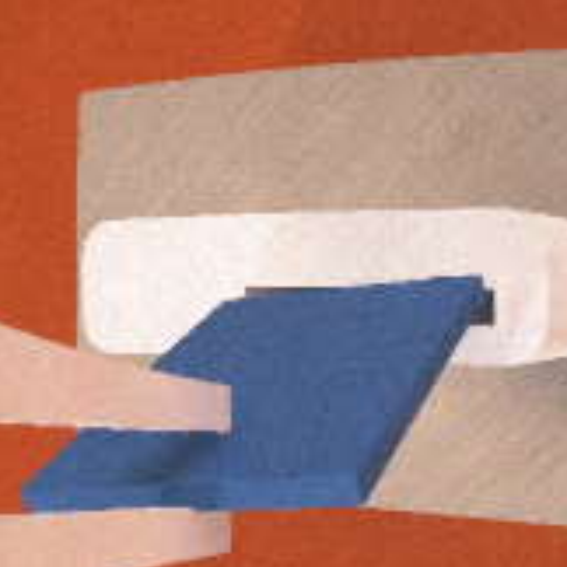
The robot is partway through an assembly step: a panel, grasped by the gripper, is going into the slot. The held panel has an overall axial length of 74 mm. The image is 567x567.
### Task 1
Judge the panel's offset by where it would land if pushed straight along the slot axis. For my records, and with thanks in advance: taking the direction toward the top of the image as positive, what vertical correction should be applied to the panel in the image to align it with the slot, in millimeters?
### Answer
-1.5 mm

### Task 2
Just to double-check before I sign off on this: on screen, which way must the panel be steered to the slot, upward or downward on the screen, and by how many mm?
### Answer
Downward, 1.5 mm

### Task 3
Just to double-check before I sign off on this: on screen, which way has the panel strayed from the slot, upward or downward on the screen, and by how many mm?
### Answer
Upward, 1.5 mm

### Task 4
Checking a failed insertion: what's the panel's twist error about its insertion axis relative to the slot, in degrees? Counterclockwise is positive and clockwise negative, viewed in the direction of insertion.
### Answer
4°

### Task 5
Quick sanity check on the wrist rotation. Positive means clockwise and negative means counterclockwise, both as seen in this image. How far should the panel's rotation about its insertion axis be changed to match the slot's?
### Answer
4°

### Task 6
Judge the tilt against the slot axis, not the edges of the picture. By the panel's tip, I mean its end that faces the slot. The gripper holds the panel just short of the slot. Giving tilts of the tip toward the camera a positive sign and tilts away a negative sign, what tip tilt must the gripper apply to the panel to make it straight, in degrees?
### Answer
+8°

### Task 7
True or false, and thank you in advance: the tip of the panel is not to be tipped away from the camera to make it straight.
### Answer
True

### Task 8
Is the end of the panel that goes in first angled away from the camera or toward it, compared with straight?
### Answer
away

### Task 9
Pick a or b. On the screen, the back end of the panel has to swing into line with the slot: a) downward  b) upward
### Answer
b
